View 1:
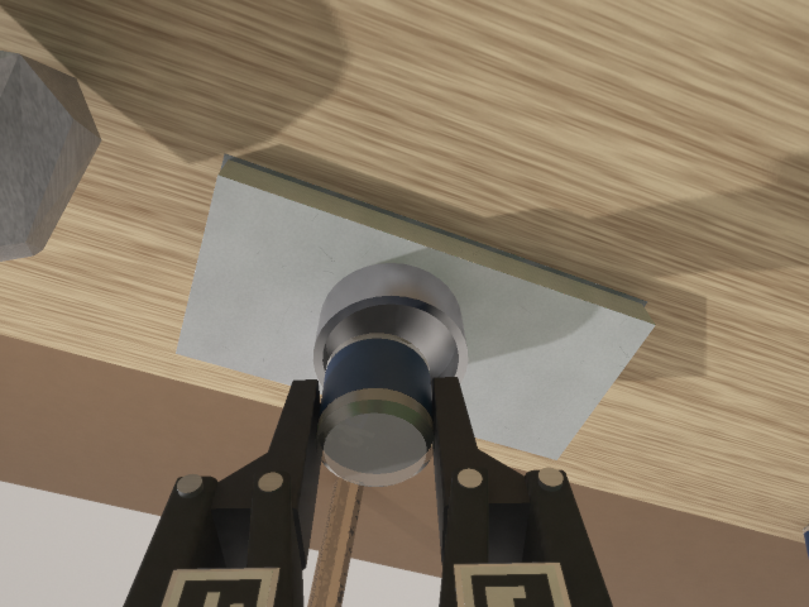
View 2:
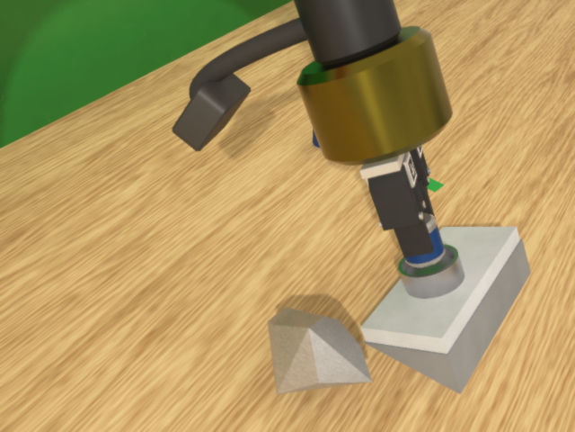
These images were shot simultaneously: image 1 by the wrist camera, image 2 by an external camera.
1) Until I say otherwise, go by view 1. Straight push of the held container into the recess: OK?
No. Move the held container 3.3 mm right. Then slide it straight in.
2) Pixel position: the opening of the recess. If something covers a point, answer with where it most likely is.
[390, 361]
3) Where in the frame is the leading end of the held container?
[377, 370]
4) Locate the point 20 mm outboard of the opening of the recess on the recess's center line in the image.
[390, 412]
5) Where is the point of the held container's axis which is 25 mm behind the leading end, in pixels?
[375, 439]
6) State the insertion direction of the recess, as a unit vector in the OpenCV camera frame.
[-0.01, -0.53, 0.85]
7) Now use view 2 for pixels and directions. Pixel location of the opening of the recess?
[427, 260]
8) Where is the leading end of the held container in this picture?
[426, 258]
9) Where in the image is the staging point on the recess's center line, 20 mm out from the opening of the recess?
[419, 235]
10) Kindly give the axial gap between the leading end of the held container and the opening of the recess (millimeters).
3.6 mm
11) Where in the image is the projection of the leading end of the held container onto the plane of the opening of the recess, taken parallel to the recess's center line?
[427, 262]
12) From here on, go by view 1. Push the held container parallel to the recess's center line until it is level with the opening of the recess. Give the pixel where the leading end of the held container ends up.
[378, 362]
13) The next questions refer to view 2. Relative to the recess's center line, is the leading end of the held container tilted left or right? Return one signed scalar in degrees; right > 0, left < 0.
0.0
